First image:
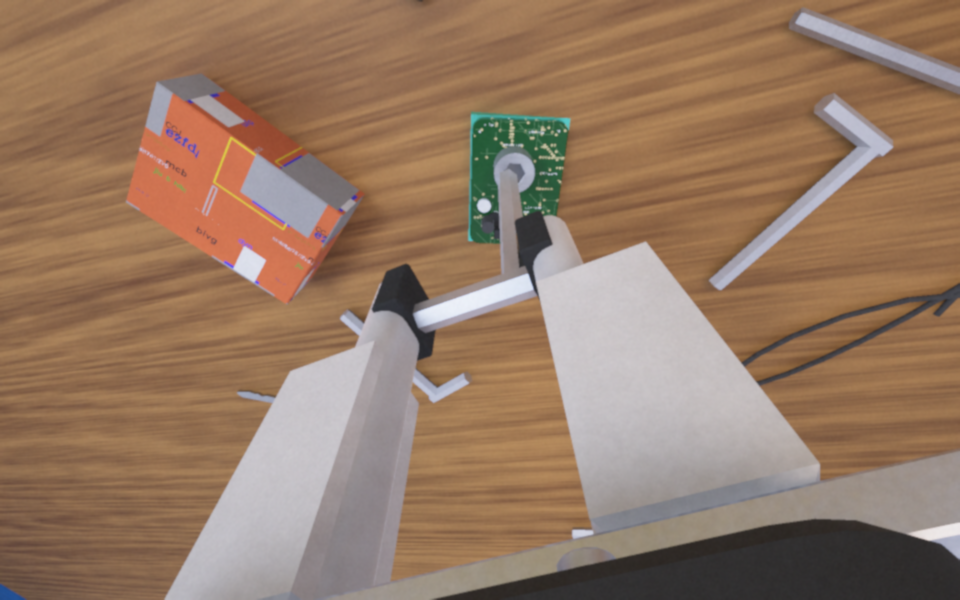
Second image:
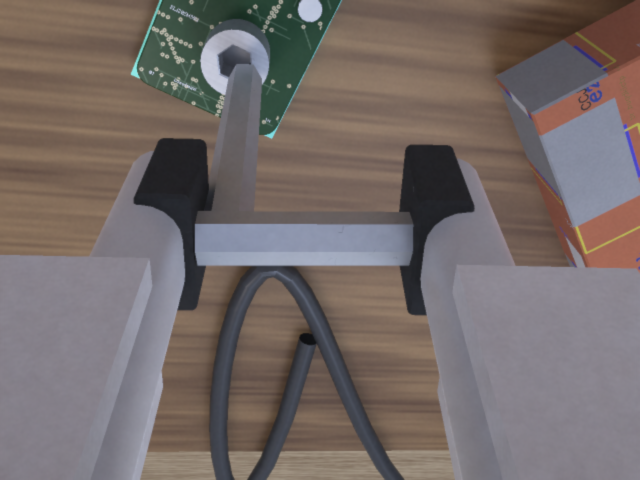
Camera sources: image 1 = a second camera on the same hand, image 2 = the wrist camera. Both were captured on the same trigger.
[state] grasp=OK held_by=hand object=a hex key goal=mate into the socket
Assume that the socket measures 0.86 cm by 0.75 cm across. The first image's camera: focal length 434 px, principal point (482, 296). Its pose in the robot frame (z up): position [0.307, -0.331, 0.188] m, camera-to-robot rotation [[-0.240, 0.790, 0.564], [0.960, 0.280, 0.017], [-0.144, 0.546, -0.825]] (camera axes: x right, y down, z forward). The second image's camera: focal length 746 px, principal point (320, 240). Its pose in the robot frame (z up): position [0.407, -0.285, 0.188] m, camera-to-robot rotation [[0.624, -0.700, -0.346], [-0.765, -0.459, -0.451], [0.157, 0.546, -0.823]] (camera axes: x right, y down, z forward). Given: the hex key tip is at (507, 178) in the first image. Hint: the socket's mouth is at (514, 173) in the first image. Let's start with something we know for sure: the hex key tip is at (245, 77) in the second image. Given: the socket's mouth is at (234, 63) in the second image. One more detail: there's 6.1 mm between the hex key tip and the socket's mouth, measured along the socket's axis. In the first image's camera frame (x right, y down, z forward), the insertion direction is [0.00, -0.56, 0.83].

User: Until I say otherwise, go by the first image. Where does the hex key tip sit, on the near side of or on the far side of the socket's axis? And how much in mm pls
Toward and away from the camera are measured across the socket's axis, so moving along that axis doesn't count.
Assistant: near side, 0.8 mm
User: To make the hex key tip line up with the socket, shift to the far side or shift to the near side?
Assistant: far side
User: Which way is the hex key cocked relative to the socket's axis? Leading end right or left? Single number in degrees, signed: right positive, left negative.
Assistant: +1.0
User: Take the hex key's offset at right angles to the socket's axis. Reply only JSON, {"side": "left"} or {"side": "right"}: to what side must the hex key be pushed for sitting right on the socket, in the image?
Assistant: {"side": "right"}
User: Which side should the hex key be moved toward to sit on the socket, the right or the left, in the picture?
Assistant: right
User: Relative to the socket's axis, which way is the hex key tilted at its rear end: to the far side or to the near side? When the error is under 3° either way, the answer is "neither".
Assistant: neither
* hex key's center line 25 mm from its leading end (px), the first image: (509, 203)
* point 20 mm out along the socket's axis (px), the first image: (517, 191)
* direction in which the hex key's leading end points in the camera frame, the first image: [0.02, -0.57, 0.82]
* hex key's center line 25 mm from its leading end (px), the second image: (240, 115)
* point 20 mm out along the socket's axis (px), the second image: (228, 91)
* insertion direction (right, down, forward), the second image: [-0.03, -0.50, 0.87]
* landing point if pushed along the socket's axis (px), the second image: (246, 69)
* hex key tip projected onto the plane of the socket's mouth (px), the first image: (506, 173)
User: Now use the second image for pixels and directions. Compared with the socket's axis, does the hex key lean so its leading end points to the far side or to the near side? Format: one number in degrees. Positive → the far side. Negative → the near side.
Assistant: +0.7
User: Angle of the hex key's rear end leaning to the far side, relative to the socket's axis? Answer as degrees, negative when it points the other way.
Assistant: -0.7
